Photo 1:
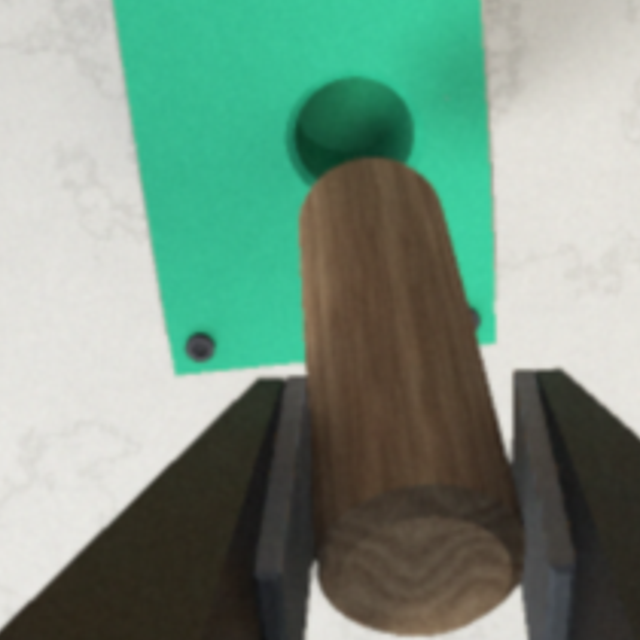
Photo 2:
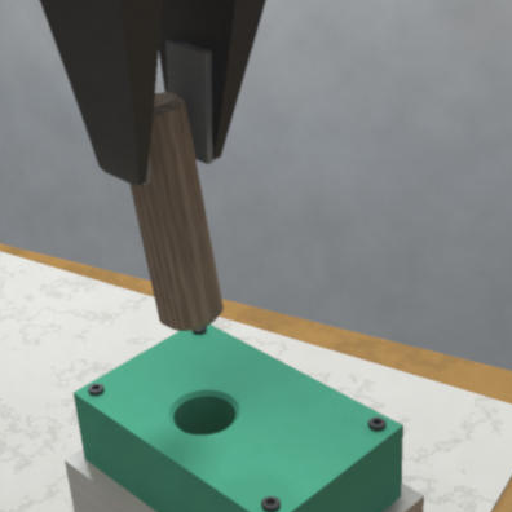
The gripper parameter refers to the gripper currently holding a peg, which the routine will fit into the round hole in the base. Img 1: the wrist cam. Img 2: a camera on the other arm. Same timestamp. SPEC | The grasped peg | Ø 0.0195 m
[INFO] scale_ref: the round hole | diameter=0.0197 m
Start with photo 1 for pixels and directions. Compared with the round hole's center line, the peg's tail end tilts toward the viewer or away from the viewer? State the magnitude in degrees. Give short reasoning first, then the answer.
Tip at (370, 217)
50 mm back along its center line: (407, 457)
If it were straight, that would be at (406, 392)
The difference has a component of 66.2 px away from the viewer
At about 8.82 px/mm, that's 66.2 / 8.82 = 7.5 mm
Its tail end leans asin(7.5 / 50) = 9° that way, so its tip points toward the viewer
Answer: 9 deg away

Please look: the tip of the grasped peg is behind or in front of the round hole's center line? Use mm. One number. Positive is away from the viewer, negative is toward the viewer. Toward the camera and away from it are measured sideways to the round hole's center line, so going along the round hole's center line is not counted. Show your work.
Photo 1: tip at (370, 217), round hole at (355, 137)
Photo 2: tip at (192, 318), round hole at (204, 411)
Let g be the gap along the axis, d the offset away from photo 1's camera, and s the offset to the right in photo 1
s ≈ -0.3 mm
In photo 1 it looks 10.9 mm out along the axis: 0.28 g + 0.96 d = 10.9
In photo 2 it looks 27.7 mm out along the axis: 0.79 g + 0.43 d - 0.45 s = 27.7
Solving: g = 34.1 mm, d = 1.4 mm
Answer: 1.4
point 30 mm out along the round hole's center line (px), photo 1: (368, 196)
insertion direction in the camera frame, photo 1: [-0.02, -0.50, 0.87]
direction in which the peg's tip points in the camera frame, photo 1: [-0.03, -0.62, 0.78]
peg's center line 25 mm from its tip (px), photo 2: (176, 241)
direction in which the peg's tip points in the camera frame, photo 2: [0.18, 0.90, 0.39]
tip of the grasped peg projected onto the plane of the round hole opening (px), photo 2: (201, 409)
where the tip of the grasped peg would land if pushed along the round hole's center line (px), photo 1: (355, 146)
